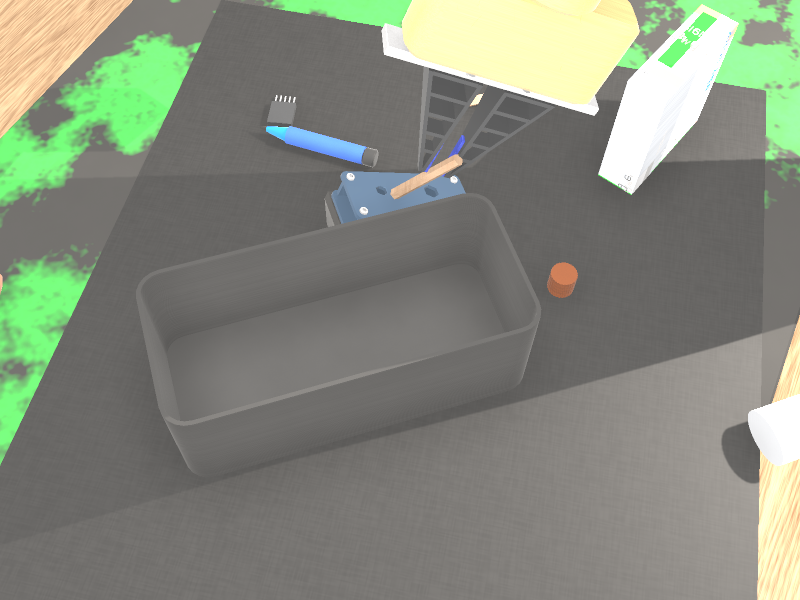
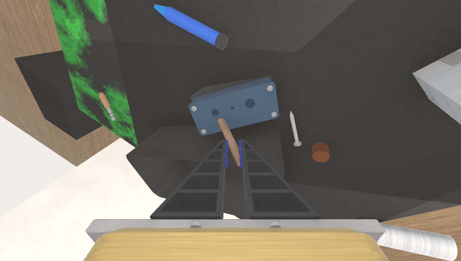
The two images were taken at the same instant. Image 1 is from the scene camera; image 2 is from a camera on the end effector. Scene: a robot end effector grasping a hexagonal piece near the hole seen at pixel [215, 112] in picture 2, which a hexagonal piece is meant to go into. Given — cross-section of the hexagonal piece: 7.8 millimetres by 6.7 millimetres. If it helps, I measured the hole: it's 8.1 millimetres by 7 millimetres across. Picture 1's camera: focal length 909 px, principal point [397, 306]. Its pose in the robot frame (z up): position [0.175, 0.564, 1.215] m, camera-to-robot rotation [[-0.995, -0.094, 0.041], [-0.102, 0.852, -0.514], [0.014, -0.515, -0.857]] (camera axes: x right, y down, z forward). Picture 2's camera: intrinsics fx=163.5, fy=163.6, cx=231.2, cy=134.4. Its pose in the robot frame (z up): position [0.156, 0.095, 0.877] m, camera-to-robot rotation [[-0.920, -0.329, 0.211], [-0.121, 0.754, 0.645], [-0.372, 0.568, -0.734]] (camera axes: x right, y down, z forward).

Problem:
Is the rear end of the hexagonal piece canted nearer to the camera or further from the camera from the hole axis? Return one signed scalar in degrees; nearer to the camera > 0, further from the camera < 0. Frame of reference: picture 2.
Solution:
-10
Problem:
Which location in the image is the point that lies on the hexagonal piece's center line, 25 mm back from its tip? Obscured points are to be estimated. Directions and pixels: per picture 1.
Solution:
[421, 179]
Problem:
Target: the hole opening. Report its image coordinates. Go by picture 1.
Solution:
[381, 190]
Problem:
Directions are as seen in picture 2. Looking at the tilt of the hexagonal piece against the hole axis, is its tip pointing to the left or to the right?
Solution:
left
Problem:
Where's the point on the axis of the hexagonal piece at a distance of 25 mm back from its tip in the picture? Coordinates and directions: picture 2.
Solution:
[228, 136]
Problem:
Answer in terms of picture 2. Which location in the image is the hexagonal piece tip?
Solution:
[220, 120]
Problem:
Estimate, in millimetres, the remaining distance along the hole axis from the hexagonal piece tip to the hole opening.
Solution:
6 mm
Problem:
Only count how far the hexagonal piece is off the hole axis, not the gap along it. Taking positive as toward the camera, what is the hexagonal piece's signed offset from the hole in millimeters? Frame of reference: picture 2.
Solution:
-6 mm
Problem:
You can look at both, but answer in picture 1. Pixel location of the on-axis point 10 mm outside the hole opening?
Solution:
[387, 179]
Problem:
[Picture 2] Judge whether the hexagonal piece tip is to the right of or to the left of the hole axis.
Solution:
right
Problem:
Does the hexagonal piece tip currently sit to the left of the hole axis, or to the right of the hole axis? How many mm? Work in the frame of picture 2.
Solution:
8 mm right
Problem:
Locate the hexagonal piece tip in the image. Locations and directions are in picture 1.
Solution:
[394, 194]
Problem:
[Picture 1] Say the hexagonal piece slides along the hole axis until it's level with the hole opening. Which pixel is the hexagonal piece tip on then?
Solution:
[391, 199]
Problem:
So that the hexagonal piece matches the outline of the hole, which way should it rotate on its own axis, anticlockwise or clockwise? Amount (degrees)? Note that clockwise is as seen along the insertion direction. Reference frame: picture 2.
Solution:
Unclear from this view: somewhere between 2° anticlockwise and 32° anticlockwise. A closer look or another angle would help.
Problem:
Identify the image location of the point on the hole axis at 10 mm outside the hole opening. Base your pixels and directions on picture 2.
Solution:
[214, 116]
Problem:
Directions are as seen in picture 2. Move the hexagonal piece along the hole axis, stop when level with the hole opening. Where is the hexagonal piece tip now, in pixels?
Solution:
[221, 118]
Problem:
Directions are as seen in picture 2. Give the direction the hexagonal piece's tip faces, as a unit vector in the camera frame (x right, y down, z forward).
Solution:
[-0.34, -0.67, 0.66]
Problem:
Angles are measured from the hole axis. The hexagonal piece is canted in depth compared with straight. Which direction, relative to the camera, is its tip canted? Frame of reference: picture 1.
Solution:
Away from the camera
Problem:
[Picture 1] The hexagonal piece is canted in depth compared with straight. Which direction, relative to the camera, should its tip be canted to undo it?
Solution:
Toward the camera
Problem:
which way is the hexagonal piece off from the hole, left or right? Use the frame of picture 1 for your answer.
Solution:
right
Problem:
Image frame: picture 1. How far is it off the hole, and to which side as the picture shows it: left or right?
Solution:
9 mm to the right
